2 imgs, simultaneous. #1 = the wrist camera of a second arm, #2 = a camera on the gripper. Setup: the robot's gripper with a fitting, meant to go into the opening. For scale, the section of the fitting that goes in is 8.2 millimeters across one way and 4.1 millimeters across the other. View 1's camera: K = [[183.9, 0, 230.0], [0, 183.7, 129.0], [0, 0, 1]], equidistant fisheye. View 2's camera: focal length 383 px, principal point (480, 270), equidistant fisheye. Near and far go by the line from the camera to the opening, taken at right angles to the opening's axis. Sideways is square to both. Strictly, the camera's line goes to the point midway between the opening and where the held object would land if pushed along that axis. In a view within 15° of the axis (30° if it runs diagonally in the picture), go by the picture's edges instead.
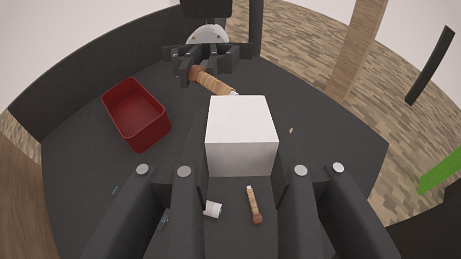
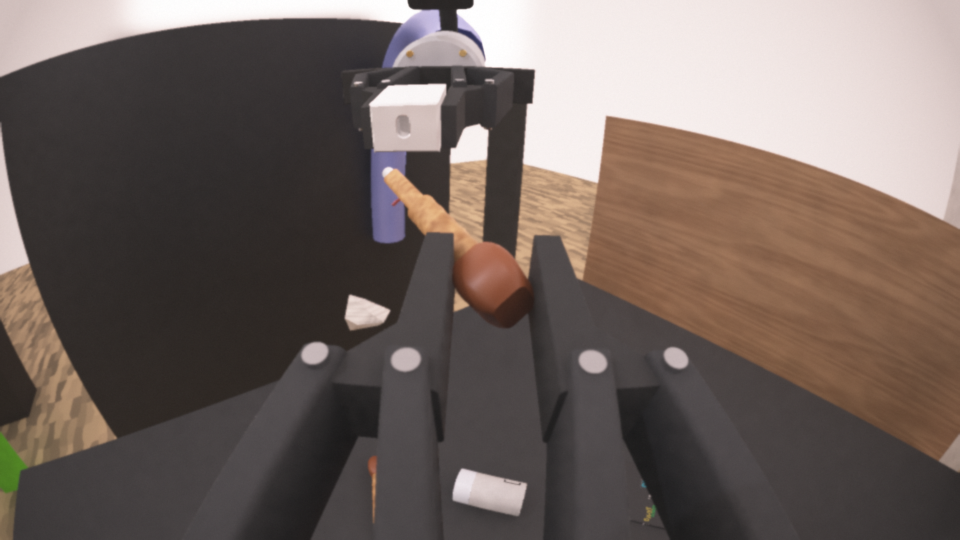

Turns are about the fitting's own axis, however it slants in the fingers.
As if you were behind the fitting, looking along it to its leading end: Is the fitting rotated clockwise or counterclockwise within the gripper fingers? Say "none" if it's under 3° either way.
Counterclockwise
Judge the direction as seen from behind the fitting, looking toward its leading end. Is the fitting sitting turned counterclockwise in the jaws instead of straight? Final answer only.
Yes
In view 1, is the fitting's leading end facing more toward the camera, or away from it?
Toward
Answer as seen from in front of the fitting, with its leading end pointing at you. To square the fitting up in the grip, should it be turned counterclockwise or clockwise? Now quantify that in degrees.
30° counterclockwise
